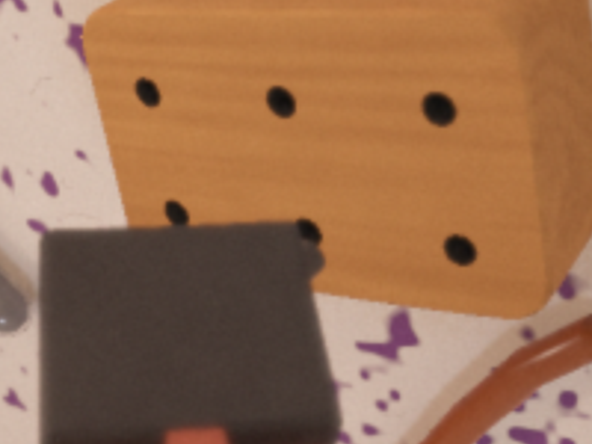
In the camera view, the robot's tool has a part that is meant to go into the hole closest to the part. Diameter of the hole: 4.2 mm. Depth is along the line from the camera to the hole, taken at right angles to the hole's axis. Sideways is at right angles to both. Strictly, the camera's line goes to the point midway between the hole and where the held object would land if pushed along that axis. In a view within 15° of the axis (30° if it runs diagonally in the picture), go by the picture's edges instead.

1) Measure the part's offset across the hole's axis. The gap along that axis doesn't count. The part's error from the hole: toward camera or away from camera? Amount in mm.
Away from camera, 3.1 mm.
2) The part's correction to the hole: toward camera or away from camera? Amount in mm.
Toward camera, 3.1 mm.
